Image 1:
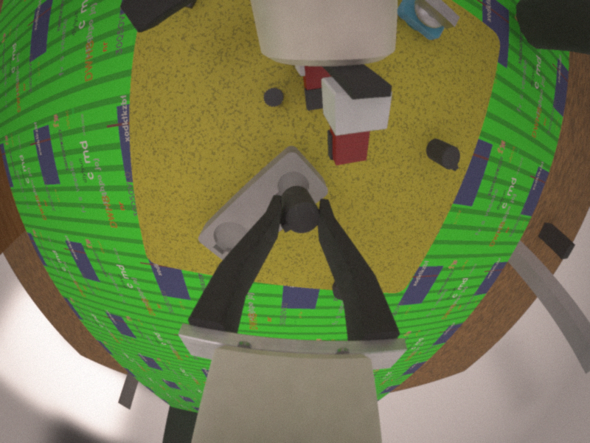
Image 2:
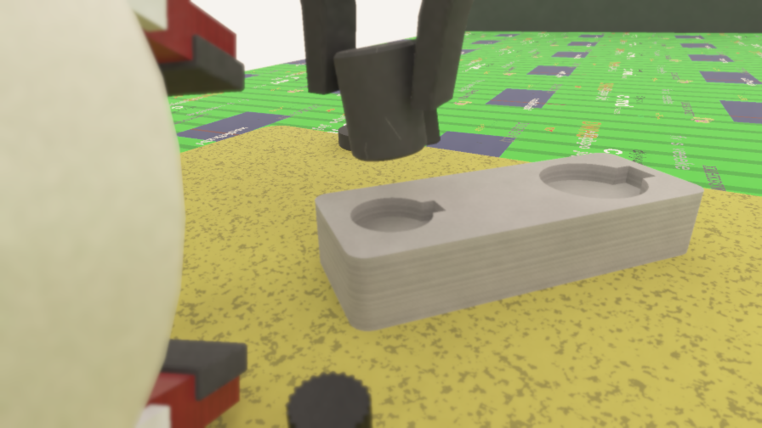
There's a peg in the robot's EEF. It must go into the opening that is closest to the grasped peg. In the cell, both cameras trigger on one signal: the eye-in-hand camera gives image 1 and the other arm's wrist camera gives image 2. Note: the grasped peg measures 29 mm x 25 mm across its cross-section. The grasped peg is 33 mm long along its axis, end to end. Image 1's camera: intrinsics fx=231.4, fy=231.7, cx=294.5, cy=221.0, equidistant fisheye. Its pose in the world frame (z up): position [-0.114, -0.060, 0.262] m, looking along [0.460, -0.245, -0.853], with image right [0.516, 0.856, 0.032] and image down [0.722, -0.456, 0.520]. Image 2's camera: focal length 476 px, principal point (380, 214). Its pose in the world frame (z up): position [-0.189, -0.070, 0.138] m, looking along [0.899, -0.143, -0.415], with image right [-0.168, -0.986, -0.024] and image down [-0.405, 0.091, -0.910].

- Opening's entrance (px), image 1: (293, 186)
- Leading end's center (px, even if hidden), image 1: (295, 199)
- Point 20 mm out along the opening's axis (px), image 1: (293, 195)
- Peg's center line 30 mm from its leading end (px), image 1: (303, 217)
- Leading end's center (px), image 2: (390, 151)
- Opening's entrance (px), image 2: (391, 213)
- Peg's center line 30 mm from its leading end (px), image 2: (374, 56)
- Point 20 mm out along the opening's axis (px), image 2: (390, 157)
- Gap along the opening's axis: 21.4 mm
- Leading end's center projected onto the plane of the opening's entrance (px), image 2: (391, 210)
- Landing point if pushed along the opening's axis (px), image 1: (294, 189)
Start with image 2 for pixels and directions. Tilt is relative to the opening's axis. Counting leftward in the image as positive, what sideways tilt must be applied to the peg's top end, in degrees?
-8°
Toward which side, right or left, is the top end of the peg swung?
left
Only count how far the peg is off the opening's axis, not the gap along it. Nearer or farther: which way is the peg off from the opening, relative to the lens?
Farther
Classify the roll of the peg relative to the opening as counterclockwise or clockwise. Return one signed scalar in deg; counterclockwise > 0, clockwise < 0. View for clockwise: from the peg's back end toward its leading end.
-13
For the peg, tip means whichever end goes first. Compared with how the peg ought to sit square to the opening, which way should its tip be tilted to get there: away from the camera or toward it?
Away from the camera
